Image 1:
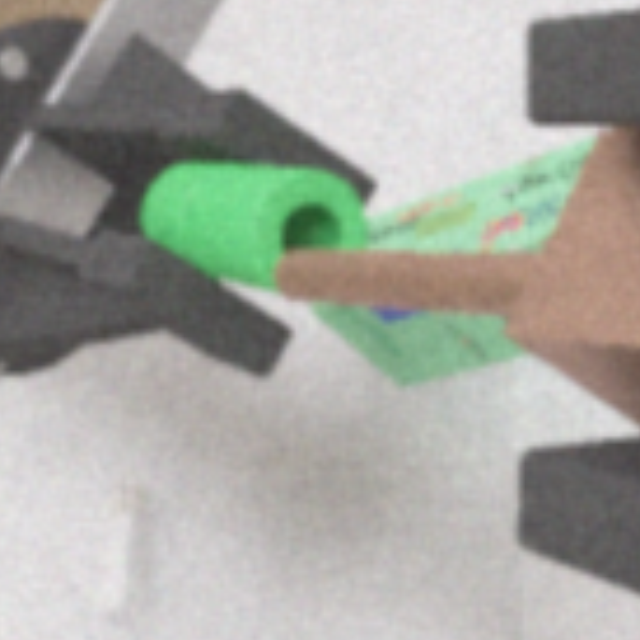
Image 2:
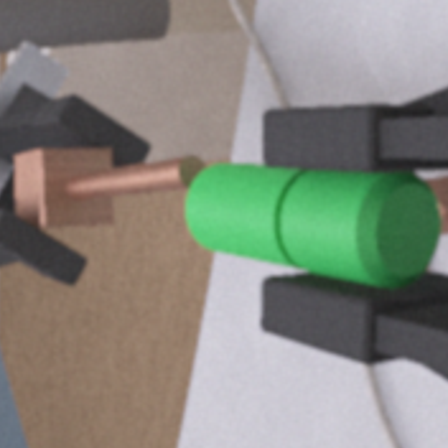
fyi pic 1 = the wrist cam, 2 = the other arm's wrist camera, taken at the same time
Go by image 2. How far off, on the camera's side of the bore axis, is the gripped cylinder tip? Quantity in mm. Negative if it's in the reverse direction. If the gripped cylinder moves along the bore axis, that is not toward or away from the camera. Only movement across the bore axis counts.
2.2
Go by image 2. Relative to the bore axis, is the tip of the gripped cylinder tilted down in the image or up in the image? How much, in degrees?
up, 5 deg
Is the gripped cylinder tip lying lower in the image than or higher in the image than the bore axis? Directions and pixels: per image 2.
higher
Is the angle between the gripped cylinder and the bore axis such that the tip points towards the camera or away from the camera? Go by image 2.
towards
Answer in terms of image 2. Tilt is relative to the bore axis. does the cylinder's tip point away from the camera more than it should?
no
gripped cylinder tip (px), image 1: (297, 275)
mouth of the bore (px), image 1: (311, 236)
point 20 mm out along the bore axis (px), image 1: (396, 249)
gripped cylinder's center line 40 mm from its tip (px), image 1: (535, 285)
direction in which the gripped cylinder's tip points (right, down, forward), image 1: [-0.42, 0.05, 0.91]
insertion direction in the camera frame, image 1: [-0.34, -0.01, 0.94]
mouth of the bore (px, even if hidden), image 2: (223, 207)
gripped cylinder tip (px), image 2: (193, 172)
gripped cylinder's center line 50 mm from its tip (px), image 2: (80, 187)
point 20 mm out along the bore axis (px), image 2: (160, 199)
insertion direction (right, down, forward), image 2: [0.40, 0.00, -0.92]
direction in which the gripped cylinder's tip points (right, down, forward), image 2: [0.37, -0.10, -0.93]
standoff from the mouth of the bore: 6.2 mm
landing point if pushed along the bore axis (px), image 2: (214, 173)
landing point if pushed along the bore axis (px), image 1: (273, 270)
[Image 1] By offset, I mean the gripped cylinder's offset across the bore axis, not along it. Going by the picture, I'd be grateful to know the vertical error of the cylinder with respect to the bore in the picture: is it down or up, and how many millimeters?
Down, 4.1 mm
